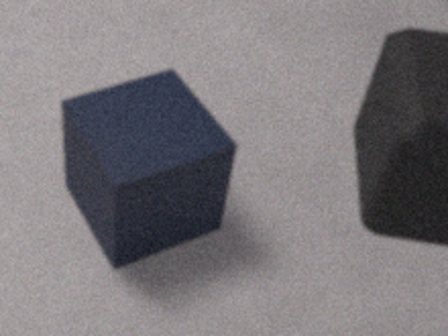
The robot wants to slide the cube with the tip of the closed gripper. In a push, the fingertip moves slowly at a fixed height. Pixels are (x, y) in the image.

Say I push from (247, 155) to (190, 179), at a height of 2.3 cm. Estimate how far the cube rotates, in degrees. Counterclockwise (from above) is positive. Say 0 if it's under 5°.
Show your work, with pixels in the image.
In the image, it goes mostly left.
The center of mass is at (143, 167). Projected to the push's height, it's at (142, 178).
The push's line passes below the center of mass.
Pushing left, below the center of mass, turns it clockwise.
Answer: -9
